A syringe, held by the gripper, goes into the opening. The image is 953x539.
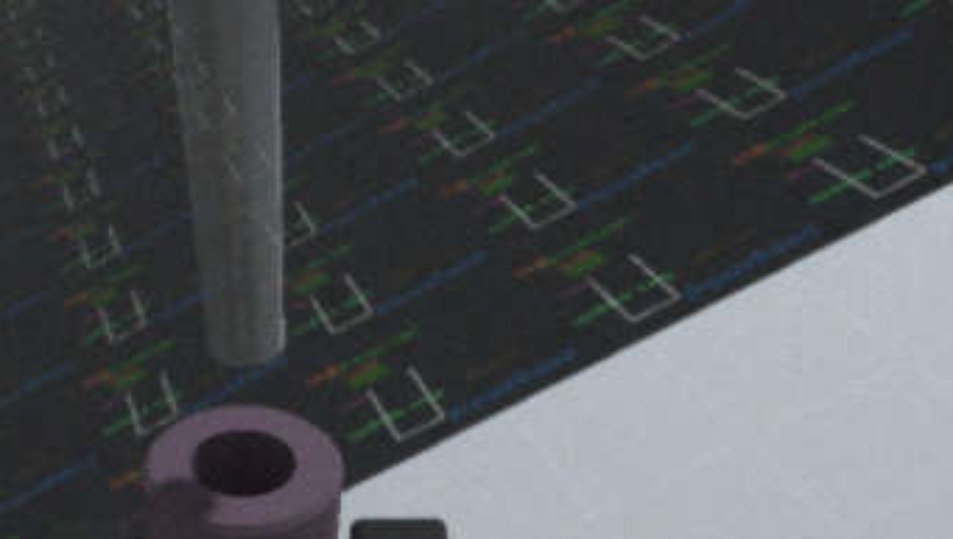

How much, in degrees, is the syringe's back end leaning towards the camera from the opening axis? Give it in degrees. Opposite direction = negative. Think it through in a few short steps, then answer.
If it were straight, the syringe would be seen about 56° from end-on
It's seen about 57° from end-on
Its back end leans 57 - 56 = 1° away from the camera, so its tip points towards the camera
Final answer: -1

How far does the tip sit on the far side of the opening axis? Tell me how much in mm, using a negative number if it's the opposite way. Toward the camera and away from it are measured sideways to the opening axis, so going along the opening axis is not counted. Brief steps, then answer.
Tip at [245, 345], opening at [243, 462]
Gap along the axis ≈ 6.7 mm
Pushed straight in, it lands at [245, 448]
Its miss has a component of 14.2 px away from the camera
Scale that way ≈ 11.44 px/mm
Offset = 14.2 / 11.44 = 1.2 mm
Final answer: 1.2

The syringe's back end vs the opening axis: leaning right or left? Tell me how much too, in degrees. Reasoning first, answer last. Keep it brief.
Tip at [245, 345]
10 mm back along its center line: [233, 158]
If it were straight, that would be at [246, 160]
The difference has a component of 12.8 px left
At about 21.68 px/mm, that's 12.8 / 21.68 = 0.6 mm
Its back end leans asin(0.6 / 10) = 3° that way, so its tip points right
Final answer: 3 degrees left

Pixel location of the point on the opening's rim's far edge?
[243, 429]
